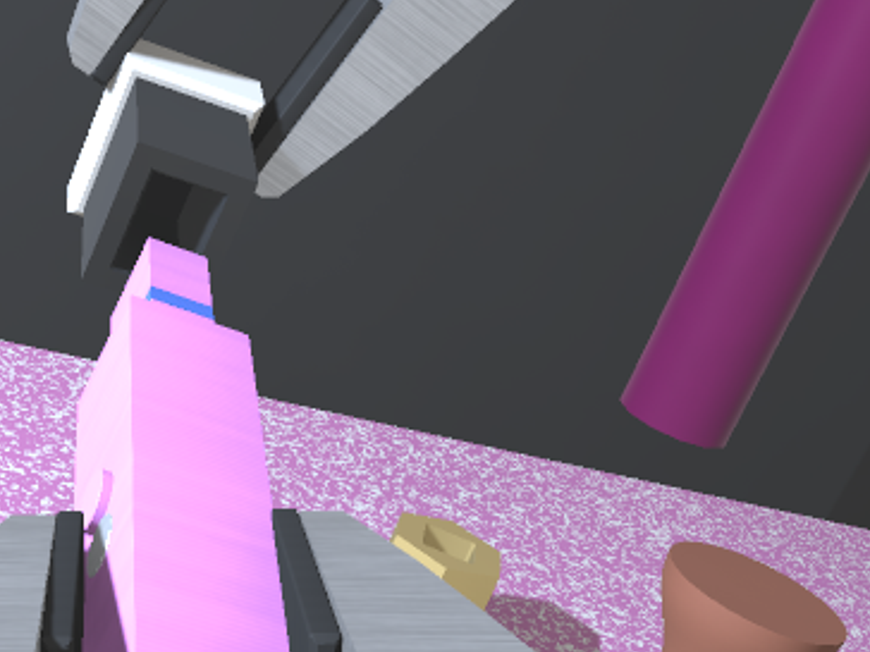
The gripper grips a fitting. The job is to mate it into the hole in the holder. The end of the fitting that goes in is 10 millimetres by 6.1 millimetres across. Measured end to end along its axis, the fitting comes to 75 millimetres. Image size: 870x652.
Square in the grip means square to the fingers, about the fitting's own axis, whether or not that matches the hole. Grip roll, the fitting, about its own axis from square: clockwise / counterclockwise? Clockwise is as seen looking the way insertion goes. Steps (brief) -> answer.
Across its tip, its midline runs from (130, 276) to (185, 295)
Square in the fingers, that would run from (128, 286) to (187, 285)
So it's rolled about 22° clockwise
So: clockwise
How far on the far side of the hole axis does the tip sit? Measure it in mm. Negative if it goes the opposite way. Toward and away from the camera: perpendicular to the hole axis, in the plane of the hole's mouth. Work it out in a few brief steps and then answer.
Tip at (158, 286), hole at (168, 232)
Gap along the axis ≈ 3.6 mm
Pushed straight in, it lands at (157, 267)
Its miss has a component of 34.6 px away from the camera
Scale that way ≈ 8.74 px/mm
Offset = 34.6 / 8.74 = 4.0 mm
So: 4.0
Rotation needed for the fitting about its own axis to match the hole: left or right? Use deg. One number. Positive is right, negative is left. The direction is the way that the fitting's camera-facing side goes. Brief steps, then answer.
Across its tip, its midline runs from (130, 276) to (185, 295)
Matched to the hole, that would run from (130, 277) to (185, 294)
So it's rolled about 2° right
So: -2
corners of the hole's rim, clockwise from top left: (153, 172), (224, 196), (182, 290), (113, 267)
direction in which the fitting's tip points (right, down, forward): [-0.03, -0.56, 0.83]
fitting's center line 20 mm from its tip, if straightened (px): (163, 401)
